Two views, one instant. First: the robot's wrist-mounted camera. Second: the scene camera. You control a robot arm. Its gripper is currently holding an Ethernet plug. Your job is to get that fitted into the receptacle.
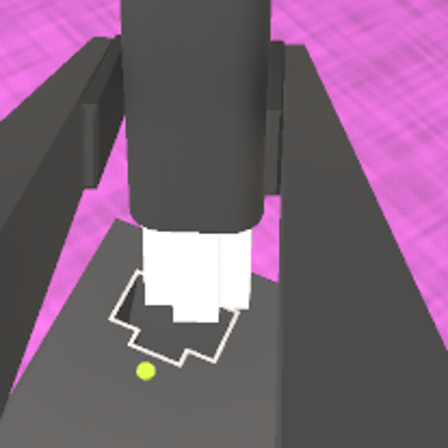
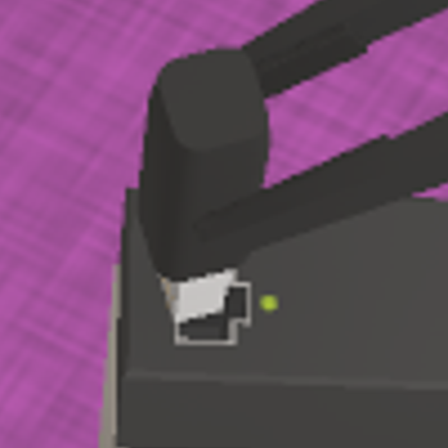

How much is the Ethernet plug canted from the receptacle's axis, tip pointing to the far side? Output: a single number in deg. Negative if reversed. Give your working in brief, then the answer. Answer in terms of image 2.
If it were straight, the Ethernet plug would be seen about 35° from end-on
It's seen about 25° from end-on
Its top leans 35 - 25 = 10° to the near side, so its tip points to the far side
Final answer: +10
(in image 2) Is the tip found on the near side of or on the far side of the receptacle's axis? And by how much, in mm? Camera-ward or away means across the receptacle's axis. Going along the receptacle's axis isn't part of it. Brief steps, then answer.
Image 2: tip at (185, 279), receptacle at (204, 302)
Image 1: tip at (199, 285), receptacle at (175, 315)
Let g be the gap along the axis, d the offset away from image 2's camera, and s the offset to the right in image 2
s ≈ -2.8 mm
In image 2 it looks 2.7 mm out along the axis: 0.57 g + 0.82 d = 2.7
In image 1 it looks 3.8 mm out along the axis: 0.61 g - 0.23 d - 0.76 s = 3.8
Solving: g = 3.2 mm, d = 1.1 mm
Final answer: 1.1 mm to the far side
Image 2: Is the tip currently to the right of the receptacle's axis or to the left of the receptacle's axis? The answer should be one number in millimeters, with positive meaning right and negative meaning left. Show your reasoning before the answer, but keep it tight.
Tip at (185, 279), receptacle at (204, 302)
Gap along the axis ≈ 3.2 mm
Pushed straight in, it lands at (184, 292)
Its miss has a component of 21.2 px left
Scale that way ≈ 7.5 px/mm
Offset = 21.2 / 7.5 = 2.8 mm
Final answer: -2.8
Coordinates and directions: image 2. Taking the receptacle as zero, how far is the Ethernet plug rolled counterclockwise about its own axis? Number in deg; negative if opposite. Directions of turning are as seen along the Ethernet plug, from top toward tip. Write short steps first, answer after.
Across its tip, its midline runs from (154, 287) to (217, 270)
Matched to the receptacle, that would run from (152, 277) to (219, 280)
So it's rolled about 18° counterclockwise
Final answer: +18
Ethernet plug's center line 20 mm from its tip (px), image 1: (198, 157)
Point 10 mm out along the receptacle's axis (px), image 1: (187, 260)
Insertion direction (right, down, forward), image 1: [-0.18, 0.72, 0.67]
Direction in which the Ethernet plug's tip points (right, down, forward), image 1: [-0.03, 0.77, 0.63]
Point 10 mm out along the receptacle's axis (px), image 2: (209, 258)
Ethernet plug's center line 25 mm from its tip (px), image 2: (198, 194)
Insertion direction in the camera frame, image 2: [-0.01, 0.45, 0.89]
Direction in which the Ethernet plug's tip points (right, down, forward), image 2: [0.00, 0.29, 0.96]
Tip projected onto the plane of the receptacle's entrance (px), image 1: (194, 303)
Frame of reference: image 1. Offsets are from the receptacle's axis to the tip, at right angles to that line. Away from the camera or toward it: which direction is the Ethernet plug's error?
Away from the camera.
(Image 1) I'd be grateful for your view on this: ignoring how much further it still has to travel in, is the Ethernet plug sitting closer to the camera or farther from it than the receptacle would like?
farther
